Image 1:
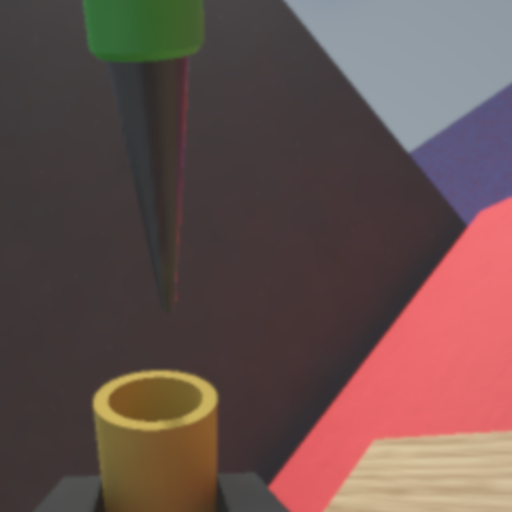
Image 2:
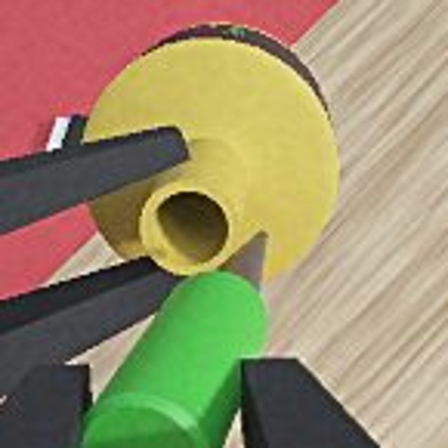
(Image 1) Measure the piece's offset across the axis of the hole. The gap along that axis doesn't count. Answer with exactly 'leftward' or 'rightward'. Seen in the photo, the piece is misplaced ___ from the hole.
rightward

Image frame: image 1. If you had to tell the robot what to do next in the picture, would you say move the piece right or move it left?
I'd say move it left.

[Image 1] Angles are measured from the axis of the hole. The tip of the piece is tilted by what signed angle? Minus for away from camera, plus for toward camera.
-8°

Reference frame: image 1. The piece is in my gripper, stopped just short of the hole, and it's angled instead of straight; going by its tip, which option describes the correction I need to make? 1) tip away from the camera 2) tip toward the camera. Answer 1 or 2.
2

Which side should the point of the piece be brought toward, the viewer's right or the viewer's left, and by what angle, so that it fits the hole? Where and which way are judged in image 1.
The viewer's left, 2°

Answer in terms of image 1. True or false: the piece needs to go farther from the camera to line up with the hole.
False

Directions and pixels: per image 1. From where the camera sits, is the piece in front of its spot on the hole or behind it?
behind
